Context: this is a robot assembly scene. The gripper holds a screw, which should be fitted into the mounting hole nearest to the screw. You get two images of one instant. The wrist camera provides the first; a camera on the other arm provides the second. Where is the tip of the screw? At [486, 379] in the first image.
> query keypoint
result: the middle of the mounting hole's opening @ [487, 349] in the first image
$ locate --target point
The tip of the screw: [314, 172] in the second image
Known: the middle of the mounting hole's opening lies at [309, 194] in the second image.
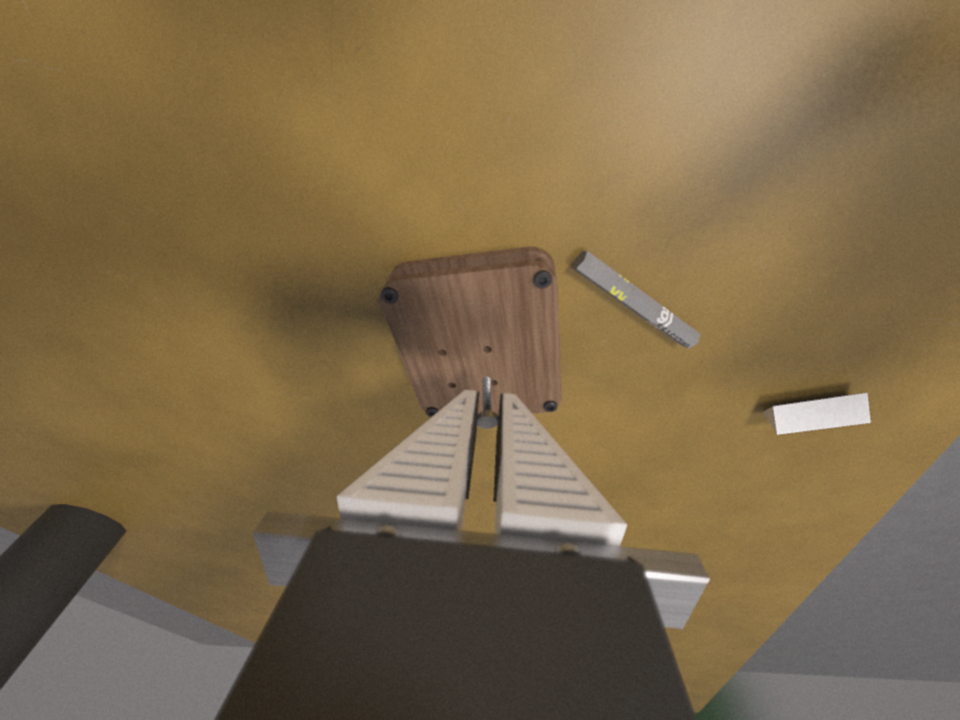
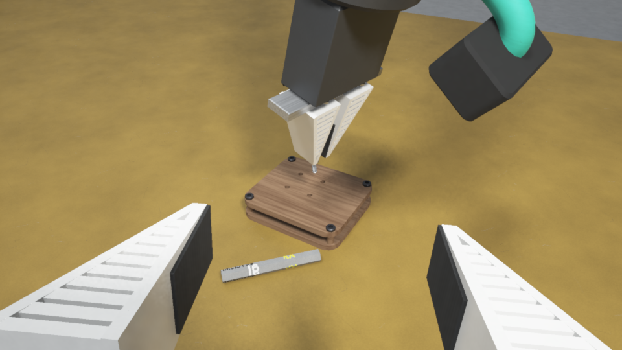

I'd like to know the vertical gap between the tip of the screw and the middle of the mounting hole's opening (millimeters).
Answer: 24.0 mm

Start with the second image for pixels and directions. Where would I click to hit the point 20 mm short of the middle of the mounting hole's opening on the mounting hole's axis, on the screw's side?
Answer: [309, 172]

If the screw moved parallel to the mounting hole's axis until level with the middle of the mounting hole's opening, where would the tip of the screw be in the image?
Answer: [314, 198]

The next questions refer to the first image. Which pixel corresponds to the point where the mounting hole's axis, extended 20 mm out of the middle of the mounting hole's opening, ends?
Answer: [483, 382]

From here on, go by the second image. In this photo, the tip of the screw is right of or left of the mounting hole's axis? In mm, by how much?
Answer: Right, 3.5 mm

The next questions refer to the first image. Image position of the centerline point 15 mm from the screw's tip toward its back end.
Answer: [487, 411]

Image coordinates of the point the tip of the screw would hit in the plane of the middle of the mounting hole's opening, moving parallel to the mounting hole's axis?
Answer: [490, 339]

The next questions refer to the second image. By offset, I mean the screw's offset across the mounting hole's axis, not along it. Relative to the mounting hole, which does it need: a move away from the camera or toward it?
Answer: away

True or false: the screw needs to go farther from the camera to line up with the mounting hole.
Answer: True

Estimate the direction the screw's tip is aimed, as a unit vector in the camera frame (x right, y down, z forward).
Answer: [0.09, 0.80, 0.60]

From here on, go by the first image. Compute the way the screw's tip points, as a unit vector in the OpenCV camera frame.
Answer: [-0.01, -0.70, 0.72]

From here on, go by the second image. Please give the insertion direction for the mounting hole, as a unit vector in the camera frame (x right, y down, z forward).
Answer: [-0.01, 0.82, 0.58]
